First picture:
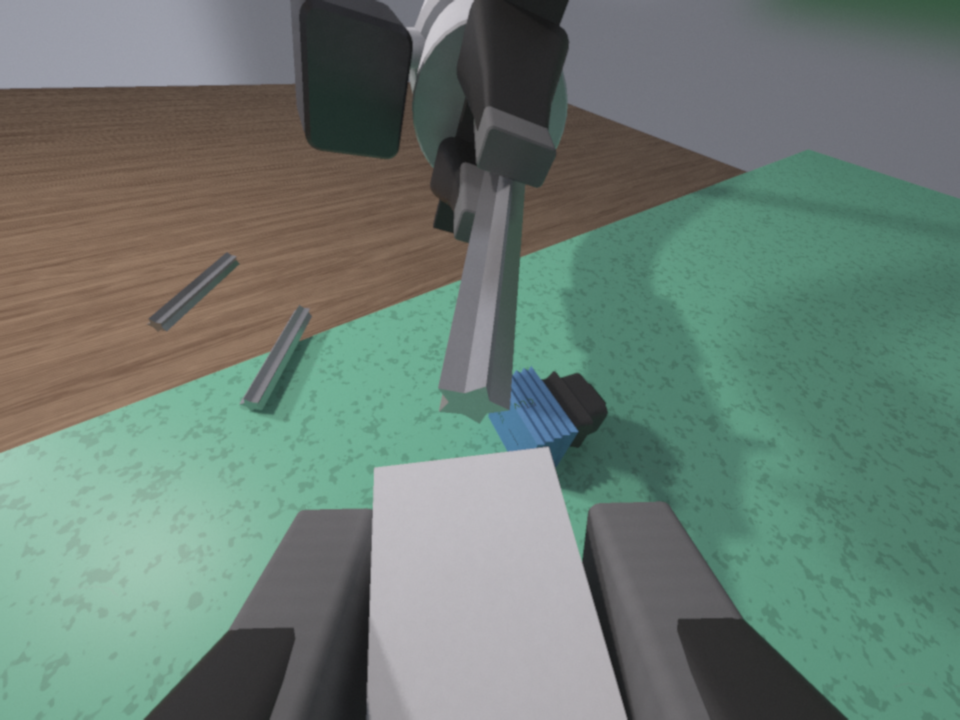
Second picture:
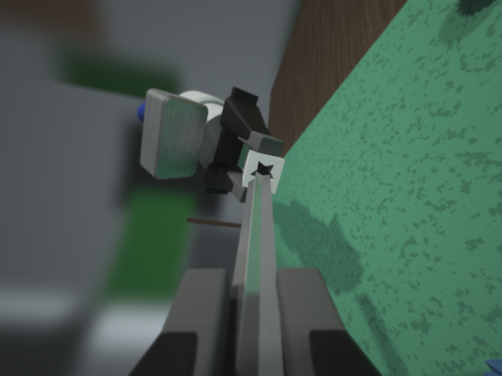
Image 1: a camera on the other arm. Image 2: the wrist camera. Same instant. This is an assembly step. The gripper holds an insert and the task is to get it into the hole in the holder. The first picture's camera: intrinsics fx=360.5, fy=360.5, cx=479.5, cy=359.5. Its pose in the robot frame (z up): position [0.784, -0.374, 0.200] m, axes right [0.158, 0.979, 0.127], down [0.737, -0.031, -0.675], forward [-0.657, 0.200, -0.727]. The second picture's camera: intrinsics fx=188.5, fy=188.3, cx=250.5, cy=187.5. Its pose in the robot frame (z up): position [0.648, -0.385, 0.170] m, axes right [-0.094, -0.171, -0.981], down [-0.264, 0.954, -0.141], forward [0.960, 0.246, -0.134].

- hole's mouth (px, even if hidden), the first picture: (462, 486)
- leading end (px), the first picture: (470, 405)
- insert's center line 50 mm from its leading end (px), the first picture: (495, 233)
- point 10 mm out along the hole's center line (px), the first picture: (455, 427)
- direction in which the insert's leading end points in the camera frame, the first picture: [-0.11, 0.79, -0.60]
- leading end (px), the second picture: (260, 181)
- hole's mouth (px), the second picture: (263, 173)
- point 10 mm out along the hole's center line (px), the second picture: (265, 176)
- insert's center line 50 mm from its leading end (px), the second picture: (258, 250)
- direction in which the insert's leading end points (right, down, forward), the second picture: [0.06, -0.48, 0.87]
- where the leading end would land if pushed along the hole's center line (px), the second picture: (258, 176)
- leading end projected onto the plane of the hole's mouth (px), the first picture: (481, 478)
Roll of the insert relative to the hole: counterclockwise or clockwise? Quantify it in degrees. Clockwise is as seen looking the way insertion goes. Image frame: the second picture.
counterclockwise, 1 degree
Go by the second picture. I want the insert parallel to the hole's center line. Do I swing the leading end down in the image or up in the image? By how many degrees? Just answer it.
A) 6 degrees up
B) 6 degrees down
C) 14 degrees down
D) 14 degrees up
C
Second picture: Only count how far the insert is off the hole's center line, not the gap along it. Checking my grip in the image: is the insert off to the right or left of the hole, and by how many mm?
Left, 2.8 mm
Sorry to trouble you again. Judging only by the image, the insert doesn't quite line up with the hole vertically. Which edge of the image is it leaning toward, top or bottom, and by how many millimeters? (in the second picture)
Bottom, 2.2 mm
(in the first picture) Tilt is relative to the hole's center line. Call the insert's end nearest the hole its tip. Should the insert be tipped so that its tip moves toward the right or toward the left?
Its tip should move toward the right.
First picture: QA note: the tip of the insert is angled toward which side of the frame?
Left
